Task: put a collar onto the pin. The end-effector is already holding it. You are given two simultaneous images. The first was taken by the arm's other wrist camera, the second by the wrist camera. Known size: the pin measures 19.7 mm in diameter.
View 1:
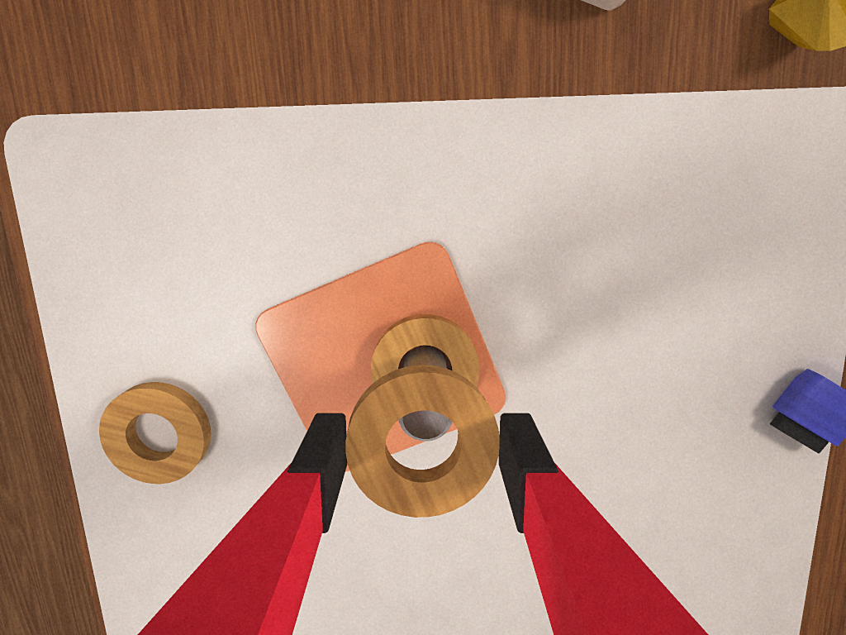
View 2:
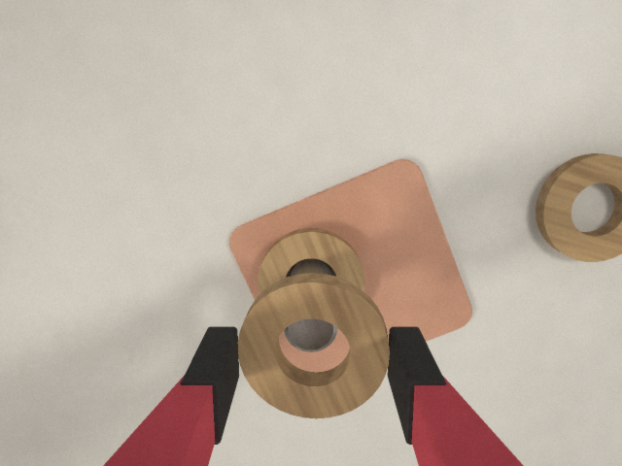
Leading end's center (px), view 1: (421,435)
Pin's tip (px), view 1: (425,418)
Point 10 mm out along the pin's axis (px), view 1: (425,430)
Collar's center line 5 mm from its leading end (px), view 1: (422,442)
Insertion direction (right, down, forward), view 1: [0.00, -0.23, 0.97]
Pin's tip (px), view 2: (310,329)
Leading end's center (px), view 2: (314,340)
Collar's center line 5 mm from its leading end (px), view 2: (313,347)
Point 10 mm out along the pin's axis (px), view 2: (310,341)
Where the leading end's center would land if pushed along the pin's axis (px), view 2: (314,326)
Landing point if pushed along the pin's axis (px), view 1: (421,421)
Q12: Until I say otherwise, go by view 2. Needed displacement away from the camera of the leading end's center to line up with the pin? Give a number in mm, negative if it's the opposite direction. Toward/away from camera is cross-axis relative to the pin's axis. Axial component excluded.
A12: 1.2
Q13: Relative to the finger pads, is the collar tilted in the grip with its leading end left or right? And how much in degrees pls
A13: 4° right
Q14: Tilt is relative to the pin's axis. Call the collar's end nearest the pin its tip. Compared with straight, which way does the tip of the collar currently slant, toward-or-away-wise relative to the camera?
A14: Toward the camera
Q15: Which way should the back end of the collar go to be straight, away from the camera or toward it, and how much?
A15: Toward the camera, 3 degrees.
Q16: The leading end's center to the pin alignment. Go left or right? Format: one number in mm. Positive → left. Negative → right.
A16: 1.4
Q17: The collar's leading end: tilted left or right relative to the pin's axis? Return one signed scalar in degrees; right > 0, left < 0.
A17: 4
